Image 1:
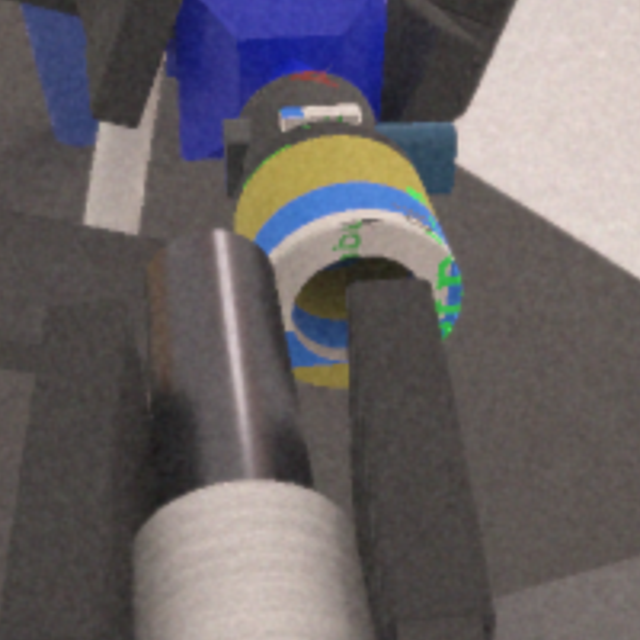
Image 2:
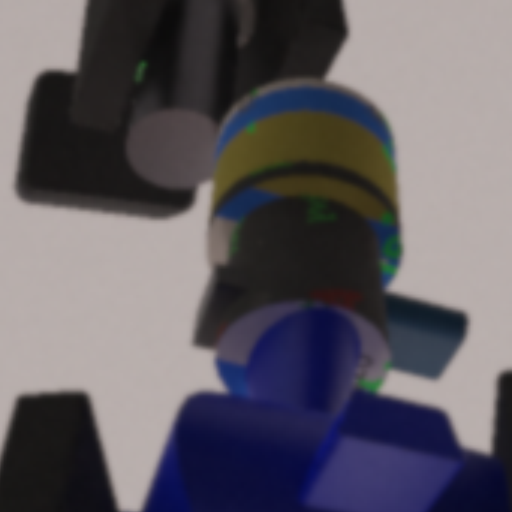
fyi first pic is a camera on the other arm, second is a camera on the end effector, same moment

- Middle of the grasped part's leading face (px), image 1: [358, 310]
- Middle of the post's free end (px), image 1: [209, 283]
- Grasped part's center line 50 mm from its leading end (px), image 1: [289, 83]
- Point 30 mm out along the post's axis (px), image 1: [191, 126]
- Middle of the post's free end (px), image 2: [177, 150]
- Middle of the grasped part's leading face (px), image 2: [306, 150]
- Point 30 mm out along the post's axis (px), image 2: [154, 325]
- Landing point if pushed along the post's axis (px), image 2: [306, 148]
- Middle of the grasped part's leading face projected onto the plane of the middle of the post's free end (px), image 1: [359, 312]

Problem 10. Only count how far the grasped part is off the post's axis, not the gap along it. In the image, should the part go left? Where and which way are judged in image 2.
Yes

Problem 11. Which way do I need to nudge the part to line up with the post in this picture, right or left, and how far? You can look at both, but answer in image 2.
Left, 15.8 mm

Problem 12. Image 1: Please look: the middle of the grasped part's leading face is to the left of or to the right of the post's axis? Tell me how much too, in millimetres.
Right, 14.0 mm

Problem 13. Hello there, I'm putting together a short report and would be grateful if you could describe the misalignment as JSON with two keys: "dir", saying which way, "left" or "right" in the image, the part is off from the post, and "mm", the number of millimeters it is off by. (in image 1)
{"dir": "right", "mm": 14.0}
